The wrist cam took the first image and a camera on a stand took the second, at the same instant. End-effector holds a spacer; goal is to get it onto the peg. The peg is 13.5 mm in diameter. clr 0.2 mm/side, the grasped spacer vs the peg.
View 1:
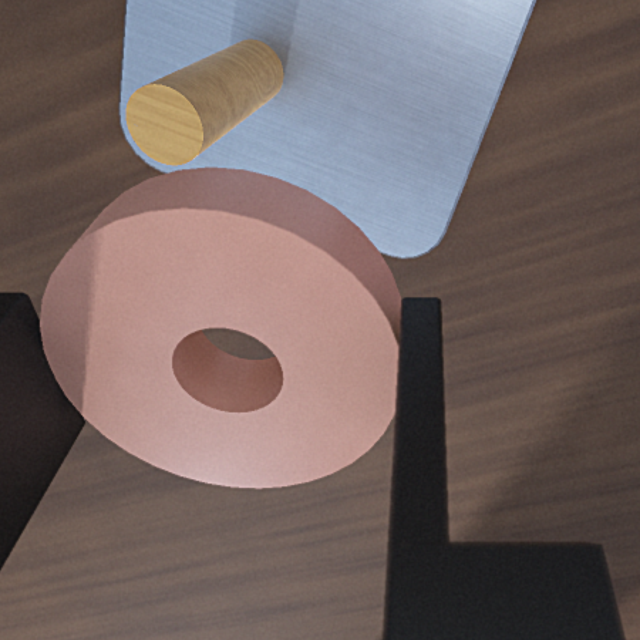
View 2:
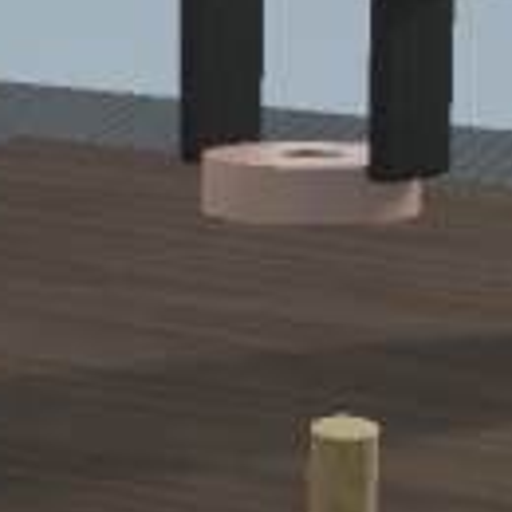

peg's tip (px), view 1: [164, 126]
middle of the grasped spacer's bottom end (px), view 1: [247, 320]
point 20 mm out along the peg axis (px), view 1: [109, 159]
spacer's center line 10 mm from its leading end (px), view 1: [231, 364]
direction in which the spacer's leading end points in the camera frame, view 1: [-0.02, -0.65, 0.76]
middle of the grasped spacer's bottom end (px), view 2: [310, 211]
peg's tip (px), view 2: [345, 427]
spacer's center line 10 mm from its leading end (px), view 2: [311, 162]
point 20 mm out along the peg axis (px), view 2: [349, 331]
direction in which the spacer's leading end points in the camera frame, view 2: [0.00, 0.98, 0.20]
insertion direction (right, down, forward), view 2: [-0.02, 0.95, 0.32]
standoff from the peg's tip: 36.8 mm
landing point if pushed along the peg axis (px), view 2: [304, 380]
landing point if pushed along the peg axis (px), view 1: [308, 224]
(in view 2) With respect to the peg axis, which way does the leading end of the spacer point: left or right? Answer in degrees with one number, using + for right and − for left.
1
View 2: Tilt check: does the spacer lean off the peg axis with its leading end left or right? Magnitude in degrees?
right, 1 degree
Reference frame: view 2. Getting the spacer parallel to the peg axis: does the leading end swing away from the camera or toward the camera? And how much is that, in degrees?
away, 7 degrees
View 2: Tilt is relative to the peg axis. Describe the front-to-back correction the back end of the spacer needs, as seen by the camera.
Leaning toward the camera
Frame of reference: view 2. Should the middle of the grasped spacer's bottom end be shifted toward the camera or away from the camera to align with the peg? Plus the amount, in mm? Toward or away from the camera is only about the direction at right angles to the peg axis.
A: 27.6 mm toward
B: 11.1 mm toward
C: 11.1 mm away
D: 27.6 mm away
A
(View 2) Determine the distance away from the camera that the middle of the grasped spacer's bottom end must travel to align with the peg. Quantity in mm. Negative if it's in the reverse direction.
-27.6
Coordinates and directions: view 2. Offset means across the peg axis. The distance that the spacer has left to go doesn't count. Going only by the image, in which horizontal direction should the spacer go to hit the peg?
Rightward
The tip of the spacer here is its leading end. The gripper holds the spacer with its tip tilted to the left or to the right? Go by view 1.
The tip is tilted to the left.
